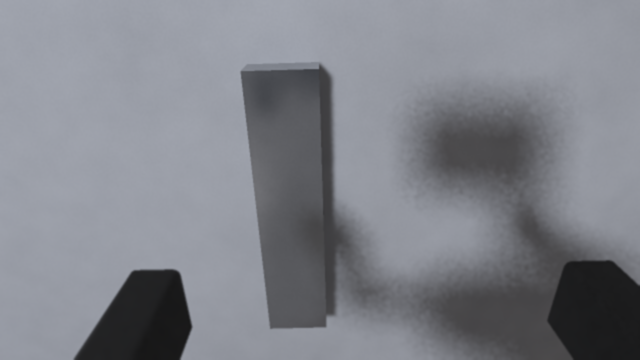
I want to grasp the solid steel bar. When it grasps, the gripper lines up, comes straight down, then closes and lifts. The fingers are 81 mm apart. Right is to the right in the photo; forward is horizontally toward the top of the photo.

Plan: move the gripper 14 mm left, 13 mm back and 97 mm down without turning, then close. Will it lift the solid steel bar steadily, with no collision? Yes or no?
Yes

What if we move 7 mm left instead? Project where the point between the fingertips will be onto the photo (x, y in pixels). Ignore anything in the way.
[339, 296]

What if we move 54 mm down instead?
[351, 186]
